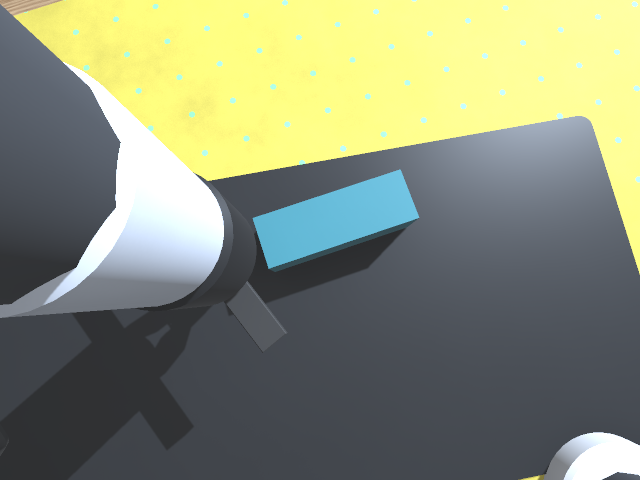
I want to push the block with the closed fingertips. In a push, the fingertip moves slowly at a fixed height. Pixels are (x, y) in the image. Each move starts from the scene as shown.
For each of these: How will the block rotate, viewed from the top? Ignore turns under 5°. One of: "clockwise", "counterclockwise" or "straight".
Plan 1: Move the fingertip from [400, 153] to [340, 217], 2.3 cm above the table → clockwise
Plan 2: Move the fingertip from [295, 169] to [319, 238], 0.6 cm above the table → counterclockwise
